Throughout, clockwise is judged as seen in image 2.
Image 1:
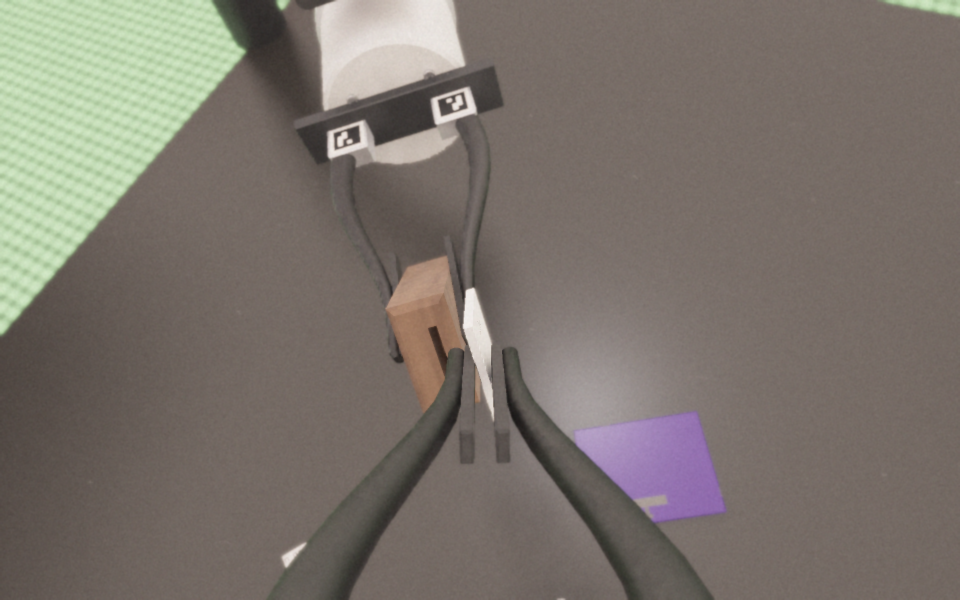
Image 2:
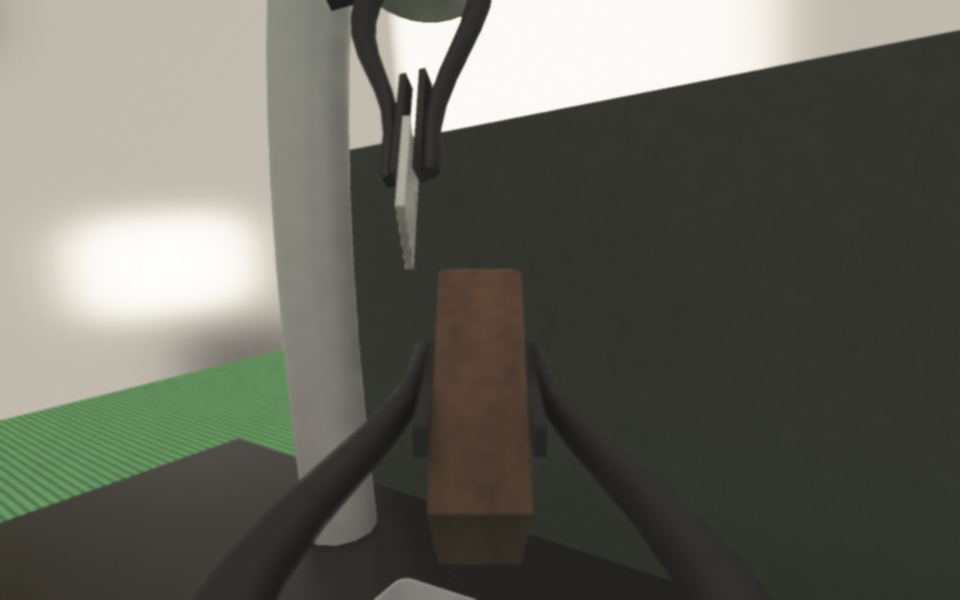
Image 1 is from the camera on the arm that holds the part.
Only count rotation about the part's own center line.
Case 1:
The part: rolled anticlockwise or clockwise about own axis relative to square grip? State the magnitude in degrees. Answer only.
Clockwise, 16 degrees
